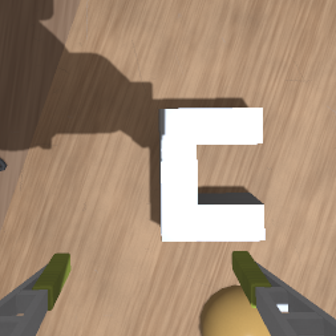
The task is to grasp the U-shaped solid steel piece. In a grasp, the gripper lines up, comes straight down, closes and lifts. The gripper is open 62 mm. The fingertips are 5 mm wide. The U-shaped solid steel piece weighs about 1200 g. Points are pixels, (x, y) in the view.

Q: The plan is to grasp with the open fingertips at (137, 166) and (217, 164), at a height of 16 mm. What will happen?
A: It's held firmly, and lifts cleanly.
